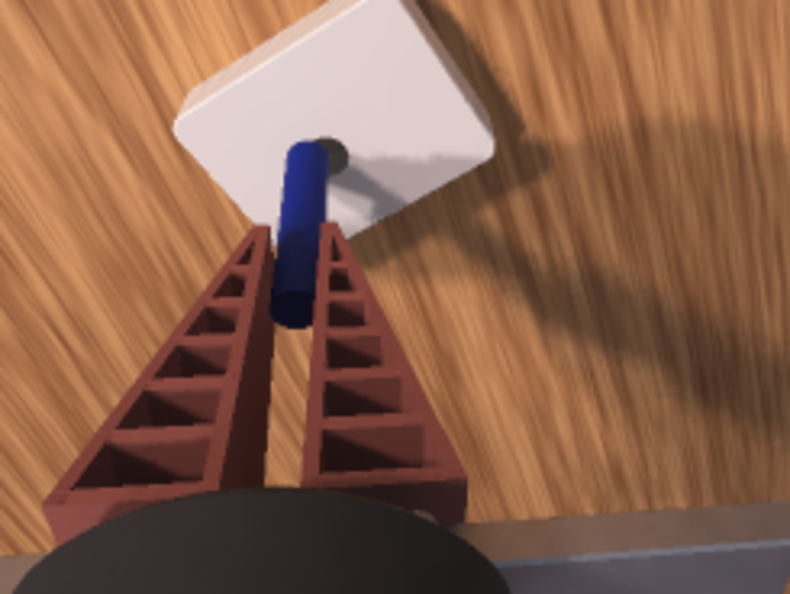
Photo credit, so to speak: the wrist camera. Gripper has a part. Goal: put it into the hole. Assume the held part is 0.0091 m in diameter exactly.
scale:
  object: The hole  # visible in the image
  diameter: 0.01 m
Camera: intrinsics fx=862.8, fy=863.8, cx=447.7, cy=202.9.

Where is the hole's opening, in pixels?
(326, 157)
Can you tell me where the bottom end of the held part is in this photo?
(307, 158)
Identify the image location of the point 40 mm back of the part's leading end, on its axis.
(298, 277)
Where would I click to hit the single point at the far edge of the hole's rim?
(323, 176)
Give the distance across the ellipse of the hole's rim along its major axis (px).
46 px
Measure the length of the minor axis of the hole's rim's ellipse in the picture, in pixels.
40 px
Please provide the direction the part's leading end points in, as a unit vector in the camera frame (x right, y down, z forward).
[-0.09, -0.58, 0.81]
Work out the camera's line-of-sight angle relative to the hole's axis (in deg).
29°
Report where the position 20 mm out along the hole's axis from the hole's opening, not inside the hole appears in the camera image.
(320, 206)
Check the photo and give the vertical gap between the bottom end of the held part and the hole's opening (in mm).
0 mm
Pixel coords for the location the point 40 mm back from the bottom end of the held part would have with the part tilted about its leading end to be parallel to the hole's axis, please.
(290, 267)
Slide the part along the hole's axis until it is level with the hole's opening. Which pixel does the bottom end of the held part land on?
(307, 157)
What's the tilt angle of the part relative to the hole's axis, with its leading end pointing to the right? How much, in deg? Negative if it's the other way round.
-2
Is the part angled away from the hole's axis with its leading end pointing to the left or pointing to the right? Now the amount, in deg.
Left, 2°
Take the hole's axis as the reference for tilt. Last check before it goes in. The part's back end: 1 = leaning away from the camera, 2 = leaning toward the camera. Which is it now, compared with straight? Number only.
1
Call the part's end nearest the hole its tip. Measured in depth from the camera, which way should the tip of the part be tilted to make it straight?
Away from the camera
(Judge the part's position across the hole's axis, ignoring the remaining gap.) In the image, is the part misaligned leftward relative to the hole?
Yes
